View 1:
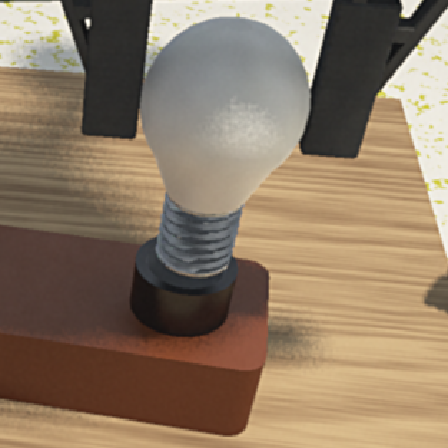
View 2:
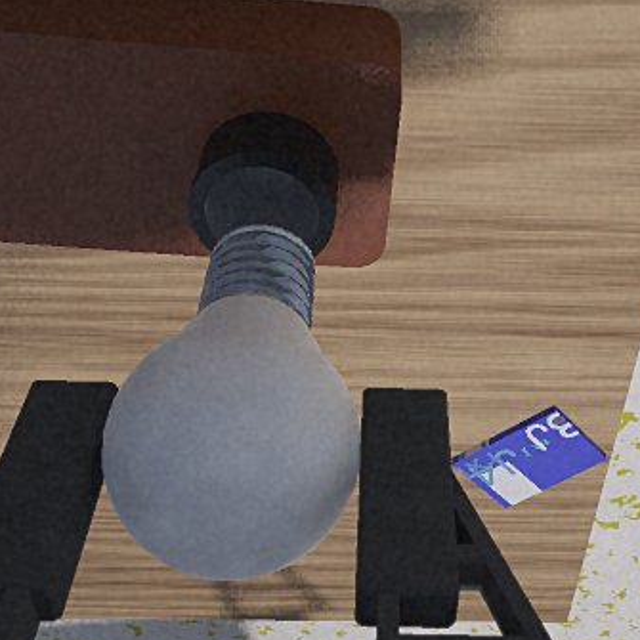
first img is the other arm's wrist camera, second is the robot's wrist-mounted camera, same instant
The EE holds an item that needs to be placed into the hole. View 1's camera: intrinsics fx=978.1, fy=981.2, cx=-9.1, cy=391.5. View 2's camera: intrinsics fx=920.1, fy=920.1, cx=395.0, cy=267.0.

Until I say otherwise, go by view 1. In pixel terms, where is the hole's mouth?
[186, 263]
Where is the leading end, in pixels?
[193, 254]
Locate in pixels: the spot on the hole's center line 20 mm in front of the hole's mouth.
[200, 189]
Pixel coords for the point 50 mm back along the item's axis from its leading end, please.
[236, 40]
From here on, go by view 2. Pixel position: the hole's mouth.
[262, 215]
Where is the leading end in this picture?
[263, 263]
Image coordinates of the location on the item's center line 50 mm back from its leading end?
[220, 536]
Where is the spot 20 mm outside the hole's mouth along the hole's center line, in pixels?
[247, 296]
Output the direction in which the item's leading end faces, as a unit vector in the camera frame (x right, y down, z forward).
[-0.01, -0.64, 0.77]
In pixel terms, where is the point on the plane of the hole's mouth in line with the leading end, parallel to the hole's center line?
[267, 239]
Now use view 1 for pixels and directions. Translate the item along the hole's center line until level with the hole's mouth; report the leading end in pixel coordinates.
[188, 276]
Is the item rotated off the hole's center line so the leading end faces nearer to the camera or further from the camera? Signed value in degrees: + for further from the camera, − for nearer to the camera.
1
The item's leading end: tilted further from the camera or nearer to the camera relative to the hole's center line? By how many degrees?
Further, 1°
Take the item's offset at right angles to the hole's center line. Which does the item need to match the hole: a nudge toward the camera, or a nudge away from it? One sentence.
It needs a nudge away from the camera.
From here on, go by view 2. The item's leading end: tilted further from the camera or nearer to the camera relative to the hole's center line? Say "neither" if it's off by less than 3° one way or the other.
neither
